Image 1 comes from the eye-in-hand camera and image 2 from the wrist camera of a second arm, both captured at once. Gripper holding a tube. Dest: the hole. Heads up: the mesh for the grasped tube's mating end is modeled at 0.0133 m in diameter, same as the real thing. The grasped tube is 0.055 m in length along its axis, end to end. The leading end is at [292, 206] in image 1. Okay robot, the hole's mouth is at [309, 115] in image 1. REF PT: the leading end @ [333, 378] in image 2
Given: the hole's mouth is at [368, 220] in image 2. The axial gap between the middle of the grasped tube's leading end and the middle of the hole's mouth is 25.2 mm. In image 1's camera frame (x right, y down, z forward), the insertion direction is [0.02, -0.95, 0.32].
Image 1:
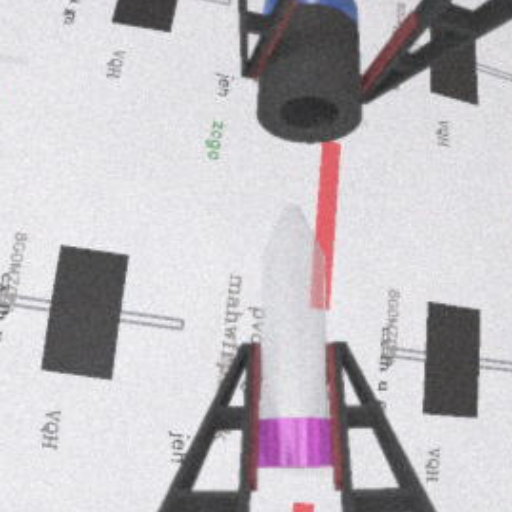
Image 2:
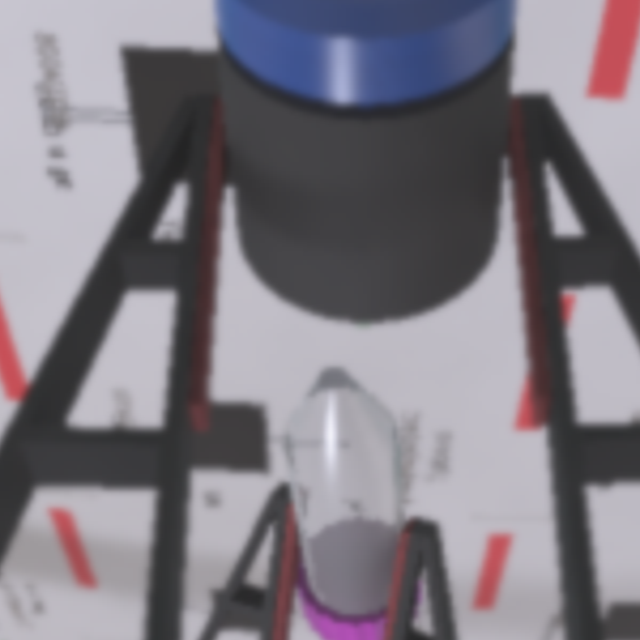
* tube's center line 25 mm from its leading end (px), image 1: [293, 318]
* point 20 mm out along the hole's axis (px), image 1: [308, 189]
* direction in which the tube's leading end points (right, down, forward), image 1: [-0.01, -0.96, 0.28]
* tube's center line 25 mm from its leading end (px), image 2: [347, 492]
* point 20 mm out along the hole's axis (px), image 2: [369, 347]
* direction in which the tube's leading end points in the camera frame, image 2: [-0.03, -0.75, -0.67]
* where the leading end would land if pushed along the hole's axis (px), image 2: [327, 222]
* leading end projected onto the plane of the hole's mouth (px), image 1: [294, 111]

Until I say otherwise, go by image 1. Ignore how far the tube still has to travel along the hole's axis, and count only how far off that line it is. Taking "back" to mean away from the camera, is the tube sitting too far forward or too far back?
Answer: too far forward

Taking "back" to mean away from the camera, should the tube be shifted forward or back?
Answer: back

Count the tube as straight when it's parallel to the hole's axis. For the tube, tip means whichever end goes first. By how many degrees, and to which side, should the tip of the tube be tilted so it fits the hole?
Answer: 2° to the right

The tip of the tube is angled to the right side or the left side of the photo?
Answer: It is angled to the left side.

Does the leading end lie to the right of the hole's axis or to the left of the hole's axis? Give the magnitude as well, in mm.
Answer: 4 mm left

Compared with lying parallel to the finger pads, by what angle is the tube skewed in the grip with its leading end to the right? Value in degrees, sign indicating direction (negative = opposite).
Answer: 0

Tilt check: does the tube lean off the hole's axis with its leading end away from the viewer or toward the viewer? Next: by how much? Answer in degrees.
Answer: 2 deg toward

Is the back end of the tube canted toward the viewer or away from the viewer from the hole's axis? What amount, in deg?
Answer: 2 deg away
